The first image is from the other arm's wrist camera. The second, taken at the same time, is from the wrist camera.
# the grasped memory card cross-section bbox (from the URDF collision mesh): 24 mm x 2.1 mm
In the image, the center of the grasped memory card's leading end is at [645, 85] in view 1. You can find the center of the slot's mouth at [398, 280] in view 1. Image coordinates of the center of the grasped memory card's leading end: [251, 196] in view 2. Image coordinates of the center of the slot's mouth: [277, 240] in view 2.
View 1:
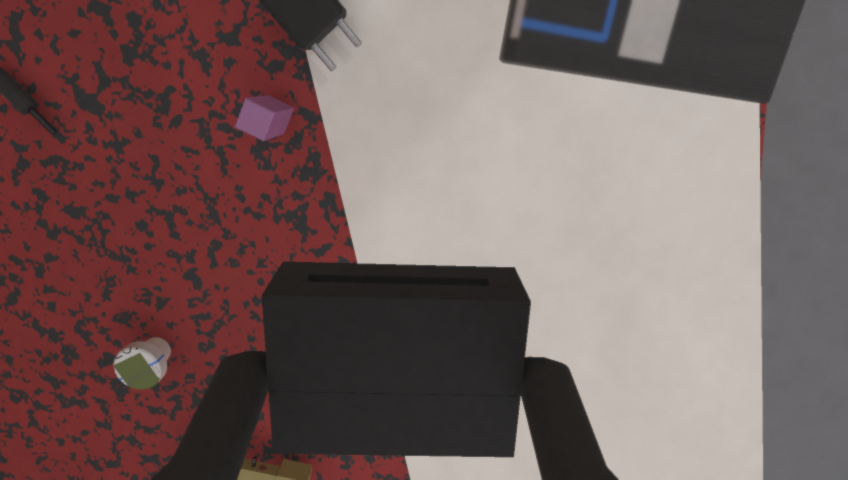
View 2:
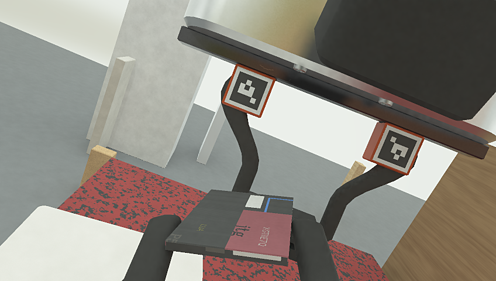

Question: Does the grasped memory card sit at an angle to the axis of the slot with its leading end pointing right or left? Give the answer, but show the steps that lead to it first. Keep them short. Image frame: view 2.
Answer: Leading end at [251, 196]
30 mm back along its center line: [227, 248]
If it were straight, that would be at [242, 256]
The difference has a component of 15.6 px left
At about 5.1 px/mm, that's 15.6 / 5.1 = 3.1 mm
Its tail end leans asin(3.1 / 30) = 6° that way, so its leading end points right
=> right
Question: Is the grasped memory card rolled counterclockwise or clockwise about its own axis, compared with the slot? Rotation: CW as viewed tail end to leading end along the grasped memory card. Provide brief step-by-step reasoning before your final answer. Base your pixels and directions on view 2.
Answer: Across its leading end, its midline runs from [211, 192] to [293, 200]
Matched to the slot, that would run from [213, 180] to [290, 213]
So it's rolled about 19° counterclockwise
=> counterclockwise
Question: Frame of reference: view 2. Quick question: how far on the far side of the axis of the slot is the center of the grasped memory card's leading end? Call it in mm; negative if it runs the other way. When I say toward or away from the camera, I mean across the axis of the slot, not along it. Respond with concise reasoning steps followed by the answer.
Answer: View 2: leading end at [251, 196], slot at [277, 240]
View 1: leading end at [645, 85], slot at [398, 280]
Let g be the gap along the axis, d the offset away from view 2's camera, and s the offset to the right in view 2
s ≈ -9.1 mm
In view 2 it looks -12.2 mm out along the axis: 0.5 g + 0.86 d + 0.06 s = -12.2
In view 1 it looks 14.9 mm out along the axis: 0.92 g + 0.37 d - 0.13 s = 14.9
Solving: g = 26.6 mm, d = -29.0 mm
=> -29.0
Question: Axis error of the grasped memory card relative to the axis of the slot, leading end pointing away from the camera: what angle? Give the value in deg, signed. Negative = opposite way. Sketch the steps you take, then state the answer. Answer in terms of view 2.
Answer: Leading end at [251, 196]
30 mm back along its center line: [227, 248]
If it were straight, that would be at [242, 256]
The difference has a component of 6.7 px closer to the camera
At about 4.6 px/mm, that's 6.7 / 4.6 = 1.5 mm
Its tail end leans asin(1.5 / 30) = 3° that way, so its leading end points farther from the camera
=> 3
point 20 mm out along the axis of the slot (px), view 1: [401, 128]
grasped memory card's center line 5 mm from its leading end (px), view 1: [664, 13]
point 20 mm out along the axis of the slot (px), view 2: [279, 272]
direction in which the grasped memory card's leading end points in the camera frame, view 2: [0.17, -0.16, 0.97]
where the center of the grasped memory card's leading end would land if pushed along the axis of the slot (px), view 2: [255, 168]
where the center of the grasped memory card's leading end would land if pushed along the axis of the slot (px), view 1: [595, 389]
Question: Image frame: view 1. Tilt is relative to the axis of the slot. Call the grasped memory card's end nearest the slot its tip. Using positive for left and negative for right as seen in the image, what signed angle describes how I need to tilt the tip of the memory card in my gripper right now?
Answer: -6°
